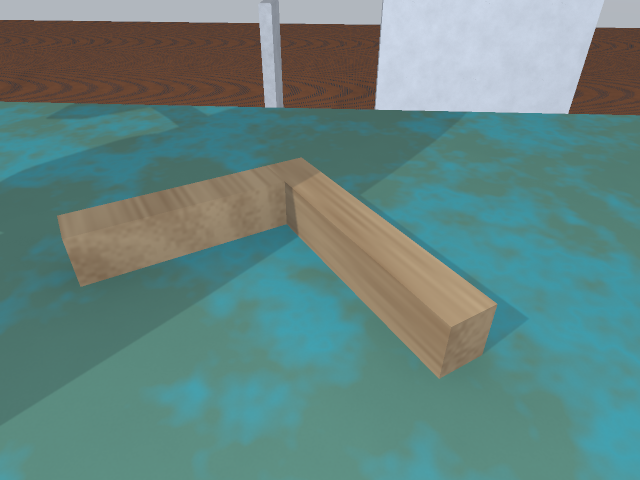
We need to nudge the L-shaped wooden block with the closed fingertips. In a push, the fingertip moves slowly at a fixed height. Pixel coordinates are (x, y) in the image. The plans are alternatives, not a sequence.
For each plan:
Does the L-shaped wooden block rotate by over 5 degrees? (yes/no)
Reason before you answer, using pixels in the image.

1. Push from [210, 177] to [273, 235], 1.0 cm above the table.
Center of mass: [278, 233]
Looking along the push, its line passes 0.1 cm right of the center of mass.
That leaves almost no lever to turn it.
Answer: no

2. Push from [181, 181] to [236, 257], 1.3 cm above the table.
Center of mass: [278, 233]
Looking along the push, its line passes 2.3 cm right of the center of mass.
Pushing on the right turns it counterclockwise.
Answer: yes

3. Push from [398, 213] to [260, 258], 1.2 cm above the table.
Center of mass: [278, 233]
Looking along the push, its line passes 1.3 cm left of the center of mass.
Pushing on the left turns it clockwise.
Answer: yes

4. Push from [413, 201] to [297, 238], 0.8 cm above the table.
Center of mass: [278, 233]
Looking along the push, its line passes 0.2 cm left of the center of mass.
That leaves almost no lever to turn it.
Answer: no

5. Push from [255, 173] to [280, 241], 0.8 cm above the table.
Center of mass: [278, 233]
The line of the push goes through the center of mass.
That leaves almost no lever to turn it.
Answer: no

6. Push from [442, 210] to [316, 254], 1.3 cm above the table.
Center of mass: [278, 233]
Looking along the push, its line passes 2.3 cm left of the center of mass.
Pushing on the left turns it clockwise.
Answer: yes

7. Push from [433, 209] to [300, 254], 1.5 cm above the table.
Center of mass: [278, 233]
Looking along the push, its line passes 2.3 cm left of the center of mass.
Pushing on the left turns it clockwise.
Answer: yes
